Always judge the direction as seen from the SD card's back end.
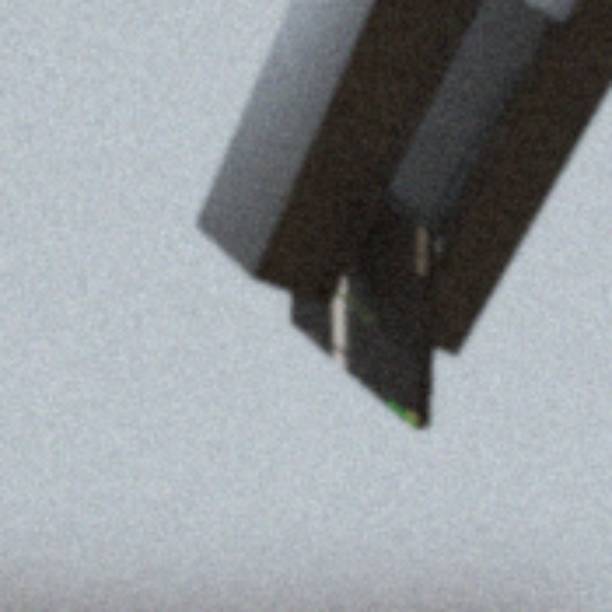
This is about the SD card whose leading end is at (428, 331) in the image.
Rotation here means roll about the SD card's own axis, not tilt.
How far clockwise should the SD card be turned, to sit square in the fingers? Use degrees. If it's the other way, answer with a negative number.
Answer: -28.2
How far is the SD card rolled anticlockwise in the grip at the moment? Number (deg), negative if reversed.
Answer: -28.2
